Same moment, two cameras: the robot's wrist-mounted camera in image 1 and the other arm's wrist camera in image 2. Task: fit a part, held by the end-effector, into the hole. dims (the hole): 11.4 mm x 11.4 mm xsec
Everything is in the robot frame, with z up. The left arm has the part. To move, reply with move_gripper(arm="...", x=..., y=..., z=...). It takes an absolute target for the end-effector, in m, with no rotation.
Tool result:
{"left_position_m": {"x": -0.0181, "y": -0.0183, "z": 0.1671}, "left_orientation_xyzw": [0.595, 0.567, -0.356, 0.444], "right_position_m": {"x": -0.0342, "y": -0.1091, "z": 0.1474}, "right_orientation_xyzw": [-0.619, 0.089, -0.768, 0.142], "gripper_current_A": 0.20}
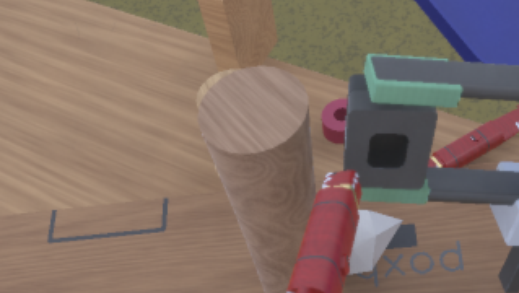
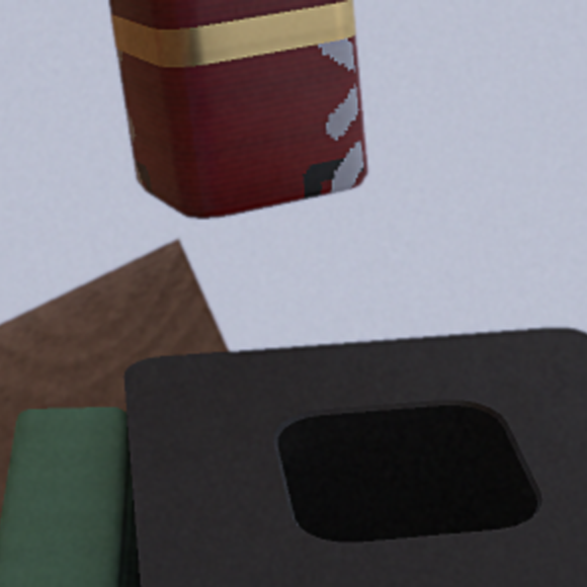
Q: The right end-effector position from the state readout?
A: {"x": -0.0342, "y": -0.1091, "z": 0.1474}
